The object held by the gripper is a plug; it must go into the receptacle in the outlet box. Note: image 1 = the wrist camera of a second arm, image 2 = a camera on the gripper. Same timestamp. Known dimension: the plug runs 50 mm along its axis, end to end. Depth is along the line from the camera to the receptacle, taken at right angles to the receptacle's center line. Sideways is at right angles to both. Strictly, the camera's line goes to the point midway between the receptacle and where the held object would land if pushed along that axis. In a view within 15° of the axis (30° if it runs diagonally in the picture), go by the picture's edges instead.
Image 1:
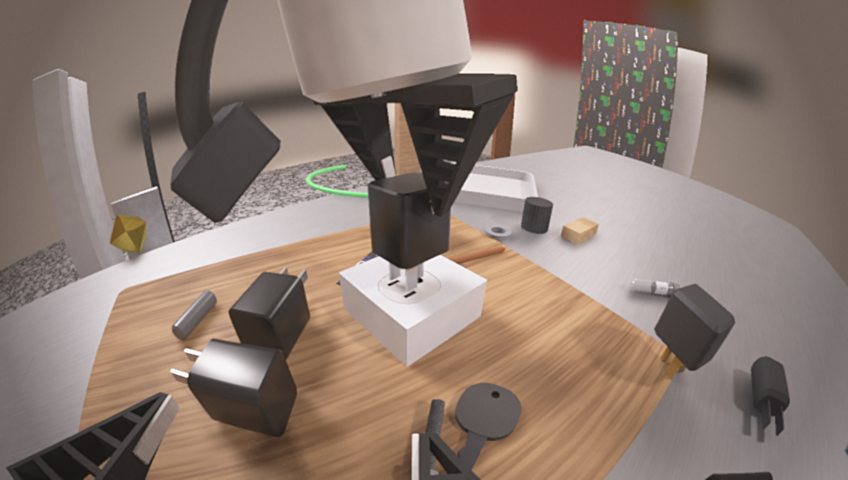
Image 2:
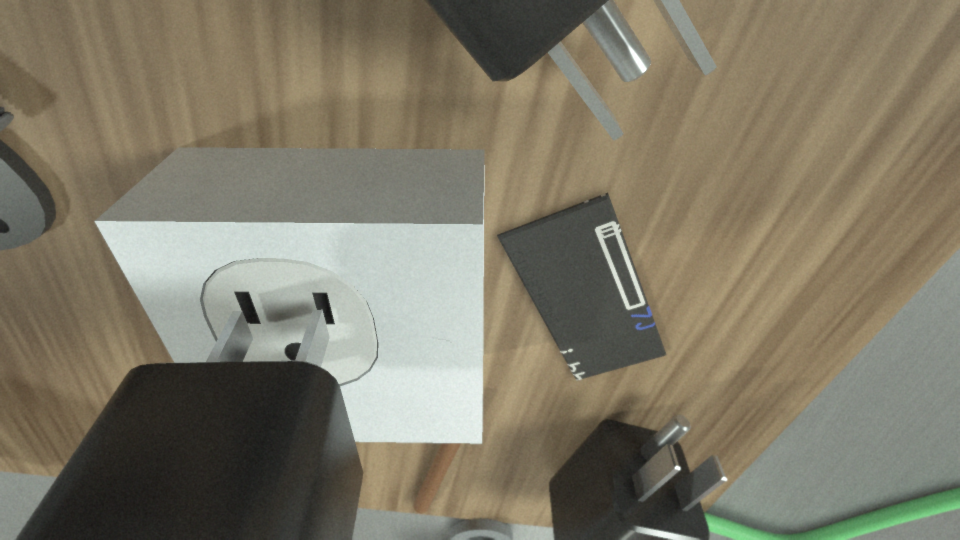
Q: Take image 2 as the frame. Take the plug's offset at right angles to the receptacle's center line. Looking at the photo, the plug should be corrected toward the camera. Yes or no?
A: Yes
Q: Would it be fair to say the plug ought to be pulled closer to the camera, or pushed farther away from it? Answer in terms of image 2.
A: pulled
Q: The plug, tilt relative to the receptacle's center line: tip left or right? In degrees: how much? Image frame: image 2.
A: Left, 2°
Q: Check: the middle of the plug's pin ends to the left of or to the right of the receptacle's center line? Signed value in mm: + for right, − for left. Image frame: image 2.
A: +1
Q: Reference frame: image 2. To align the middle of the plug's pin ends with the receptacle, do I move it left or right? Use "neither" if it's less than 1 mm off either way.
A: neither
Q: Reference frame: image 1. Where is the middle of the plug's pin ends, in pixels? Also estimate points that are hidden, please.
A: (410, 280)
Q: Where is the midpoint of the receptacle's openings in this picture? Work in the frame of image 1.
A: (409, 284)
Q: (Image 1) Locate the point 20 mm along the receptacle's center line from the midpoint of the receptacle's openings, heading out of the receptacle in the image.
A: (409, 250)
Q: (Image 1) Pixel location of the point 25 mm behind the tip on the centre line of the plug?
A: (410, 234)
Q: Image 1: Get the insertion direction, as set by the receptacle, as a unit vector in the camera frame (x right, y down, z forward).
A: [-0.02, 0.88, 0.47]
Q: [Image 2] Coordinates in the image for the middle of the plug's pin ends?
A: (290, 344)
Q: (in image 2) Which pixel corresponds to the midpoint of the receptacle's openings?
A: (292, 330)
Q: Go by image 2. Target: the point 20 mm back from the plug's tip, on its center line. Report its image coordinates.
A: (250, 450)
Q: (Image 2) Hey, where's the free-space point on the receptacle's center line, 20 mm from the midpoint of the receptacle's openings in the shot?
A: (249, 431)
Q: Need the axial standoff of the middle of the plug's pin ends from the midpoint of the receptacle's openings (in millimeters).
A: 2 mm
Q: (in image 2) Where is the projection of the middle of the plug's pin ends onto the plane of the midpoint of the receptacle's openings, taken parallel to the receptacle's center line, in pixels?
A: (294, 334)
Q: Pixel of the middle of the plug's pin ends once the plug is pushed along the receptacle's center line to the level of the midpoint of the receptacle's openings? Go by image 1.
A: (410, 283)
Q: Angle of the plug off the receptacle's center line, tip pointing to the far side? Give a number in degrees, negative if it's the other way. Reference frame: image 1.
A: -2
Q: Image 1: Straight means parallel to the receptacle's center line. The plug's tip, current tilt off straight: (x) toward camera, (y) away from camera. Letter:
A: x
